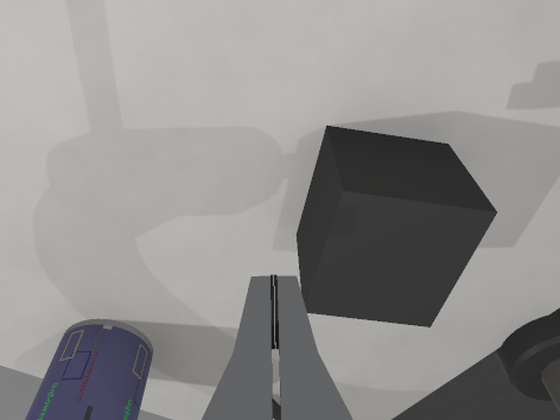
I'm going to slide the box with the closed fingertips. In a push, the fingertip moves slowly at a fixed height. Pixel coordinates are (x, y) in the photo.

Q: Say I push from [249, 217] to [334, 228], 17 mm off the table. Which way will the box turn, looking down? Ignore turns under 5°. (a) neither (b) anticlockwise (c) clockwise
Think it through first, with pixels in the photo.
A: In the photo, it goes mostly right.
The center of mass is at [378, 225]. Projected to the push's height, it's at [373, 210].
The push's line passes below the center of mass.
Pushing right, below the center of mass, turns it counterclockwise.
Answer: b
